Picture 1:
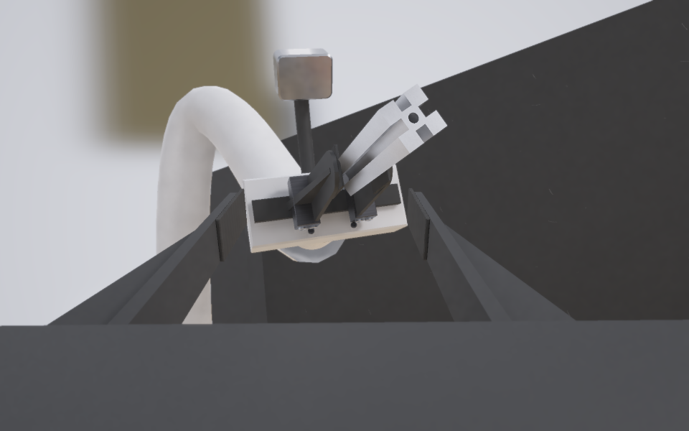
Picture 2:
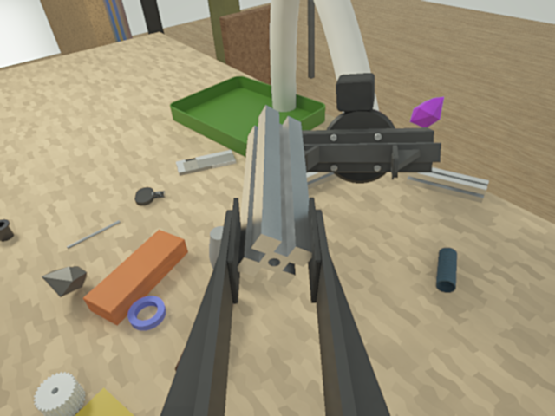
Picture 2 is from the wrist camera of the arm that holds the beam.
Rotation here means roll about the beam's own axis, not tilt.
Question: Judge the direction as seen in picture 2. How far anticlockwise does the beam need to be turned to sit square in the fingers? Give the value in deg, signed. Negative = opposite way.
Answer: +28
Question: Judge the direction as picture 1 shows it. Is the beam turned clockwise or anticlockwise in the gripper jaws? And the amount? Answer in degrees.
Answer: anticlockwise, 28 degrees
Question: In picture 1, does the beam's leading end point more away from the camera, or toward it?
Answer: toward
